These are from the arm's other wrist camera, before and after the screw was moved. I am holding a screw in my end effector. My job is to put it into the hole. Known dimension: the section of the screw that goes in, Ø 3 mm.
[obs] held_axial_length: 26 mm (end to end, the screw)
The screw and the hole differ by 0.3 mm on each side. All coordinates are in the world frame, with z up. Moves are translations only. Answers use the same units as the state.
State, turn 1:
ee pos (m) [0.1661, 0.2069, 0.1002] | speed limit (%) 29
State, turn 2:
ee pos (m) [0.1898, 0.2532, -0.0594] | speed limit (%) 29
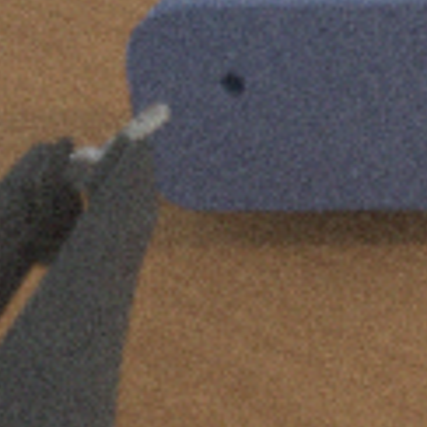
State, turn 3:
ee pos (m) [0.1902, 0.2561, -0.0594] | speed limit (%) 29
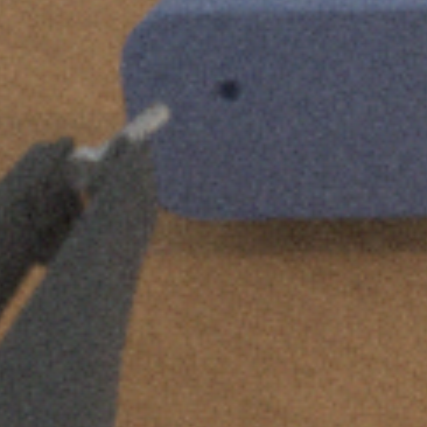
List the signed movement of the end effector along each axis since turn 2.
[0.0004, 0.0029, 0.0000]
